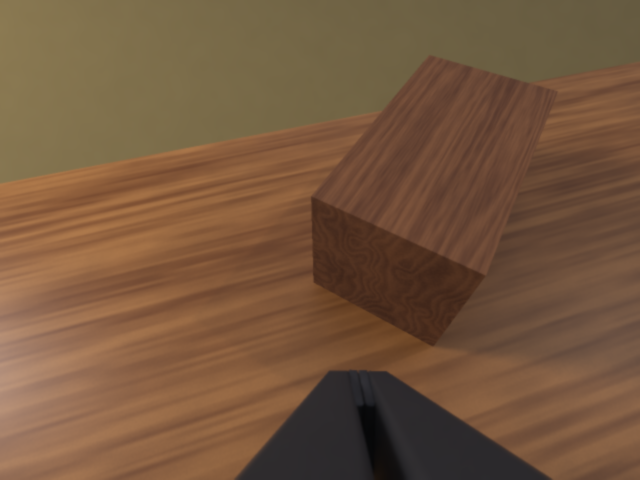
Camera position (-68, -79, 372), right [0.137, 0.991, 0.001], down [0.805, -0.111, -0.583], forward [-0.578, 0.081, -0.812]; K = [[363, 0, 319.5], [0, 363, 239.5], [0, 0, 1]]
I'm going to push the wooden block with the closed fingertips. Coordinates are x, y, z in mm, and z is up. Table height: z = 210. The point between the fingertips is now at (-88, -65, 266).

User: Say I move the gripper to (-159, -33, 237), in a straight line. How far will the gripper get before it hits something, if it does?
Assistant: About 48 mm

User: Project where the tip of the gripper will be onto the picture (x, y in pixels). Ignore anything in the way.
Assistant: (390, 240)

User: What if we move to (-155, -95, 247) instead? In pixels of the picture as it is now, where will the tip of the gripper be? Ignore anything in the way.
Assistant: (250, 252)

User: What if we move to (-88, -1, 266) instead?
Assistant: (575, 367)

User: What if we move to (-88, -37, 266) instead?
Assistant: (456, 385)
